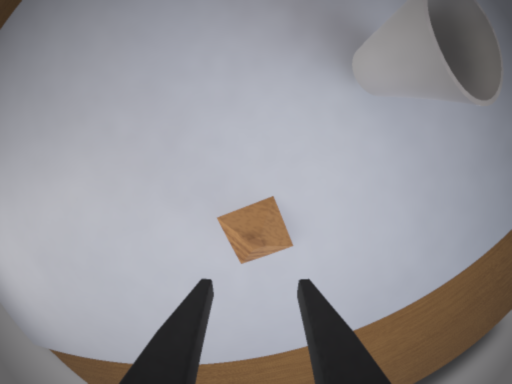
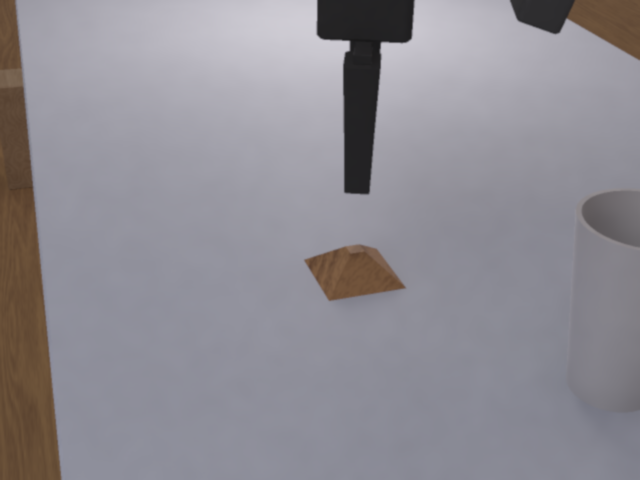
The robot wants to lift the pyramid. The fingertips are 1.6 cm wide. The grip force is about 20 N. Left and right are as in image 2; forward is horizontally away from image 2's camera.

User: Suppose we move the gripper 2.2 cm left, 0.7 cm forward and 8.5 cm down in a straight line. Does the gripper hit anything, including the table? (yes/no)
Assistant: yes
